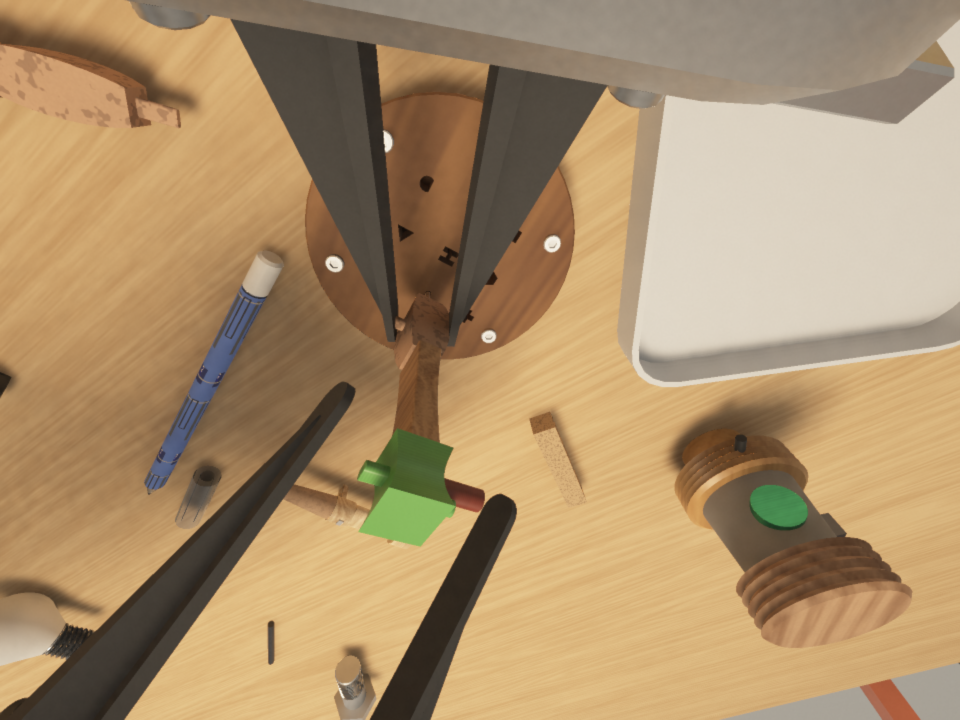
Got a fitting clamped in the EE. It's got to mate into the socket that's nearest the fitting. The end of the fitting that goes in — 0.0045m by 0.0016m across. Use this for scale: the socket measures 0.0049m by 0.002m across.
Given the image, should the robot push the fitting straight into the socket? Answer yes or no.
Yes. It's lined up and straight, so slide it straight in.

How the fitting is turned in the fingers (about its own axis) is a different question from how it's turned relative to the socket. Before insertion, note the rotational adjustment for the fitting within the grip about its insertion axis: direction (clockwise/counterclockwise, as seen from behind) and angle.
Counterclockwise, 23°

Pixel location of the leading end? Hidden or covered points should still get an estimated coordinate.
(426, 296)

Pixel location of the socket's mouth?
(426, 296)

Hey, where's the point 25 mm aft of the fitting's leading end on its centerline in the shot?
(422, 335)

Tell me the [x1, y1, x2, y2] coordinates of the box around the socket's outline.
[421, 290, 431, 302]

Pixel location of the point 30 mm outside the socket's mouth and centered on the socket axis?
(422, 344)

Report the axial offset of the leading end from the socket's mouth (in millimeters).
0.1

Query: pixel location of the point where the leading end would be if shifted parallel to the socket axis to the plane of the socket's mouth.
(426, 296)

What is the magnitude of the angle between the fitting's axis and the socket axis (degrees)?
0
